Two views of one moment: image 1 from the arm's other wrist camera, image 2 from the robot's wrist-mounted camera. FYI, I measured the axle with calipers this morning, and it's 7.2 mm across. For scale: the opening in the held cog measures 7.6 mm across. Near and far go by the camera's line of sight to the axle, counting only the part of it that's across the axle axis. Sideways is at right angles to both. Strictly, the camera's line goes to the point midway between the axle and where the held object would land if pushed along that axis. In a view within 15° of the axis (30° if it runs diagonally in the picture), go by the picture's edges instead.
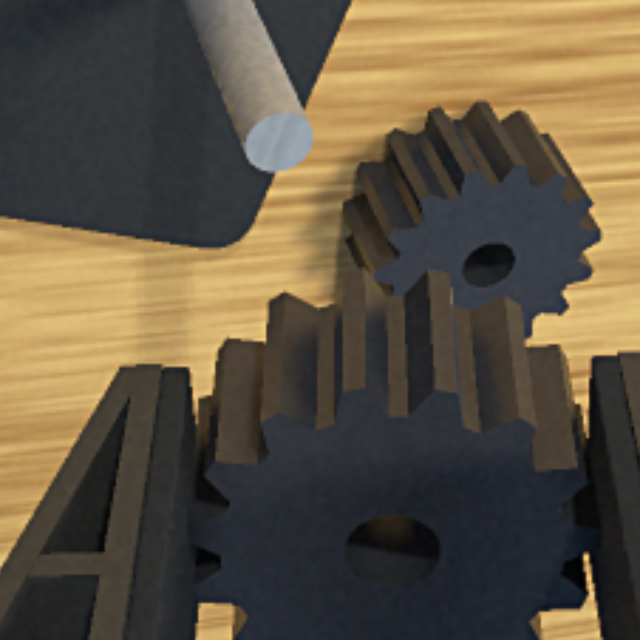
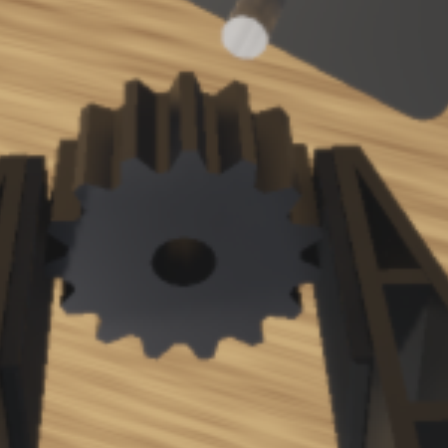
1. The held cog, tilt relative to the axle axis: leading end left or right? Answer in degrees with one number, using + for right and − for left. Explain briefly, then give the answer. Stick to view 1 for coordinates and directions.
Leading end at (389, 424)
10 mm back along its center line: (391, 504)
If it were straight, that would be at (425, 508)
The difference has a component of 29.5 px left
At about 12.43 px/mm, that's 29.5 / 12.43 = 2.4 mm
Its back end leans asin(2.4 / 10) = 14° that way, so its leading end points right
=> 14
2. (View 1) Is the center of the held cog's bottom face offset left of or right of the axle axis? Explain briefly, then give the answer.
Leading end at (389, 424), axle at (279, 142)
Gap along the axis ≈ 41.3 mm
Pushed straight on, it lands at (270, 149)
Its miss has a component of 10.4 px left
Scale that way ≈ 9.8 px/mm
Offset = 10.4 / 9.8 = 1.1 mm
=> Left
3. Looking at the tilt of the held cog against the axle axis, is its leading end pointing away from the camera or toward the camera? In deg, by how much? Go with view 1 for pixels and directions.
Away, 10°
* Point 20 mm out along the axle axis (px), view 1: (332, 263)
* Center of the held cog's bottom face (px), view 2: (181, 178)
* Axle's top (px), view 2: (244, 37)
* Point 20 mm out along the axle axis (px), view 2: (214, 100)
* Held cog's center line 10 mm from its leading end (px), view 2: (183, 231)
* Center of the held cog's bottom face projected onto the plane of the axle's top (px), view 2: (250, 34)
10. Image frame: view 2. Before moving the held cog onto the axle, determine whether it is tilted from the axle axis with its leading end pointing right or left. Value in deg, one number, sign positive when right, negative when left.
-17
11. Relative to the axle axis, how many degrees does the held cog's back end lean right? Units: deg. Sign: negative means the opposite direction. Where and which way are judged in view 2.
17
